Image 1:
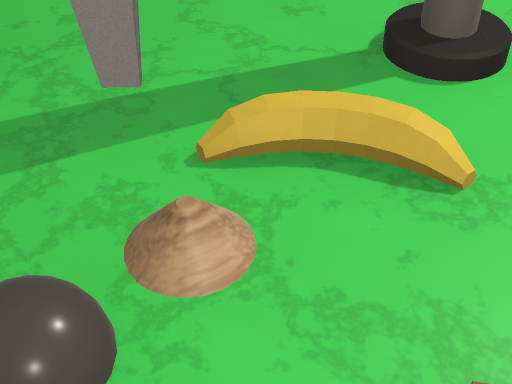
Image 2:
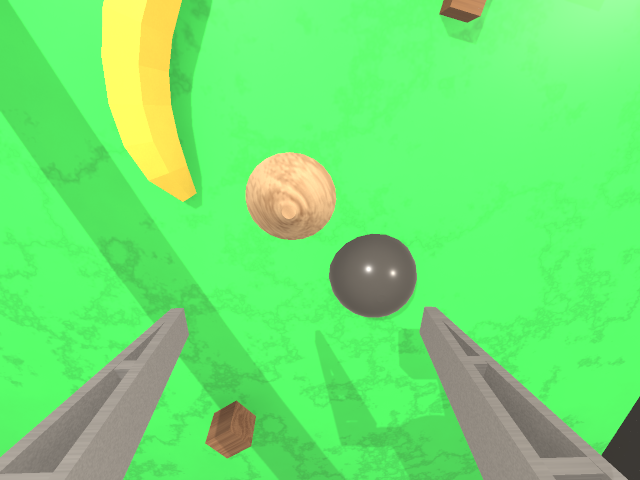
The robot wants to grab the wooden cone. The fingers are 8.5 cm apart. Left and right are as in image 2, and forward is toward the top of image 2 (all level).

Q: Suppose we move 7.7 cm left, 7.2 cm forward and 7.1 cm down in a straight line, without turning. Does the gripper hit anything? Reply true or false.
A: false
